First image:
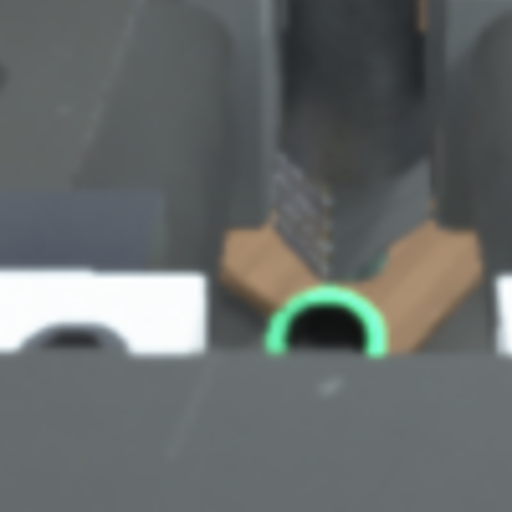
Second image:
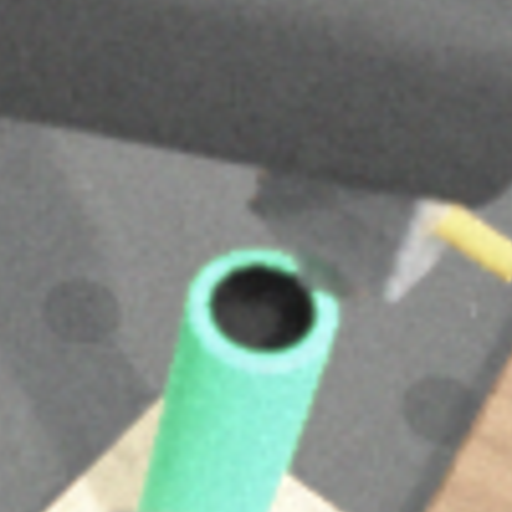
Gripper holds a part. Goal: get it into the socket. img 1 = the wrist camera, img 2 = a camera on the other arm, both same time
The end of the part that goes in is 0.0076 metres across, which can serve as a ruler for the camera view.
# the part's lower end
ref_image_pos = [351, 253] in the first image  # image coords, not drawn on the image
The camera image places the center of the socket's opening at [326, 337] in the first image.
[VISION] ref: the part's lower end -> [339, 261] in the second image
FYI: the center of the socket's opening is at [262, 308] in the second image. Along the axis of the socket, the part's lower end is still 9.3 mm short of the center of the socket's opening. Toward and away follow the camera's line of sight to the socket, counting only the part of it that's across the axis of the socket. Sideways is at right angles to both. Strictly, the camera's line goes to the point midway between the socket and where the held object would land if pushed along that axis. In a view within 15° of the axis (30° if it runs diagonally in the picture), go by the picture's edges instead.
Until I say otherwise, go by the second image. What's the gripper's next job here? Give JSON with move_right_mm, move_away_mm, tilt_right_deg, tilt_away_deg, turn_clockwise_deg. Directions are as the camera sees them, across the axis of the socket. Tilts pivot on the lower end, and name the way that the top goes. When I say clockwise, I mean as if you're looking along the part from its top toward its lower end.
{"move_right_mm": -4.7, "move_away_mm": 0.4, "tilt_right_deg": 0, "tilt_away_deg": 0, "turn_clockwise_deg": 0}
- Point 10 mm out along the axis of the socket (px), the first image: [326, 283]
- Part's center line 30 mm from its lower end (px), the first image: [354, 60]
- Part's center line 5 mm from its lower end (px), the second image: [351, 223]
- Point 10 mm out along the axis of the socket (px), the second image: [283, 236]
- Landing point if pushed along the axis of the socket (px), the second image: [317, 327]
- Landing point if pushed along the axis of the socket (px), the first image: [351, 304]
